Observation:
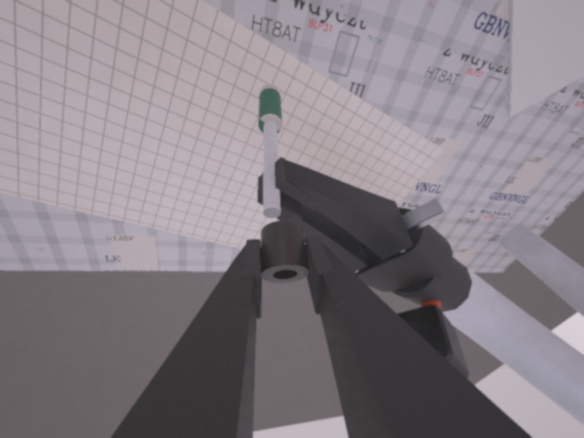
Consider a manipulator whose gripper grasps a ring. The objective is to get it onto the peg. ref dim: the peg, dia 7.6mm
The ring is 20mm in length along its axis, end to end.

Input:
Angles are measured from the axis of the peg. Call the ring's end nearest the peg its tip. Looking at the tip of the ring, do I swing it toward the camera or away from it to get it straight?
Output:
Away
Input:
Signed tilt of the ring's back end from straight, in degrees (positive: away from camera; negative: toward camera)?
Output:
+4°
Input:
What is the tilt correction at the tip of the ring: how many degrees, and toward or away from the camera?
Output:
4° away from the camera
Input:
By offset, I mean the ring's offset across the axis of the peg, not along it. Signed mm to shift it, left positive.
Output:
4.2 mm
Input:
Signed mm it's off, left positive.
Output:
-4.2 mm
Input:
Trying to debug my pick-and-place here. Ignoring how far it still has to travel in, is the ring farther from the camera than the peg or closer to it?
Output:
Farther
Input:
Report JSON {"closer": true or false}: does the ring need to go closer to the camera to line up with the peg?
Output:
{"closer": true}
